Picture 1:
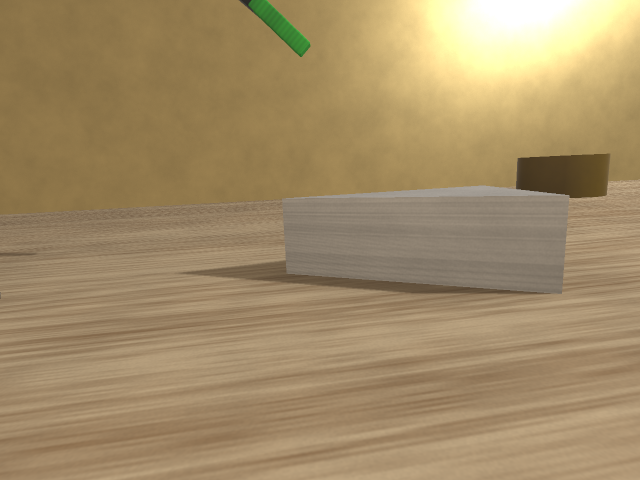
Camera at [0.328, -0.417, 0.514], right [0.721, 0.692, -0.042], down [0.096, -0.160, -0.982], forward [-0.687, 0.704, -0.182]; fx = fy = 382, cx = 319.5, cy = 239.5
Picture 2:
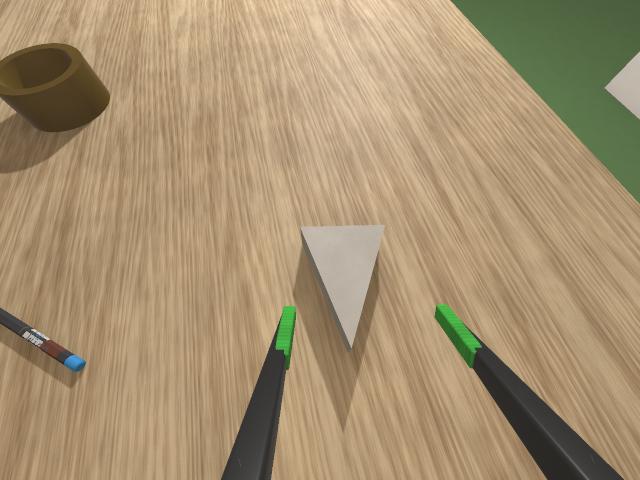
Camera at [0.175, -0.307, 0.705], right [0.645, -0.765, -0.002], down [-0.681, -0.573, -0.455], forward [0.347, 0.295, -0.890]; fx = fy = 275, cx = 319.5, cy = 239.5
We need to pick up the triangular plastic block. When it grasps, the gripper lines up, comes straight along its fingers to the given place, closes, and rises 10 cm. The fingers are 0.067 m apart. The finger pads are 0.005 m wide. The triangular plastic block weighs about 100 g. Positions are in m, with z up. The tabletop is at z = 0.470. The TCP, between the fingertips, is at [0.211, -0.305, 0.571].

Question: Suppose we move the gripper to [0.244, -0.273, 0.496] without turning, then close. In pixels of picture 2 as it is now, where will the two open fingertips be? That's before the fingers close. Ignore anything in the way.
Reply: [302, 275] and [385, 275]

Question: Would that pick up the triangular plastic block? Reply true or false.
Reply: true

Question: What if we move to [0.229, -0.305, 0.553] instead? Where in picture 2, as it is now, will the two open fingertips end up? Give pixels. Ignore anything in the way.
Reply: [319, 294] and [438, 293]

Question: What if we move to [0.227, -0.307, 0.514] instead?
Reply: [320, 315] and [418, 314]

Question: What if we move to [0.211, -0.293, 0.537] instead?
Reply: [285, 312] and [396, 311]

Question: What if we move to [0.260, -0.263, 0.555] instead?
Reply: [300, 217] and [405, 216]
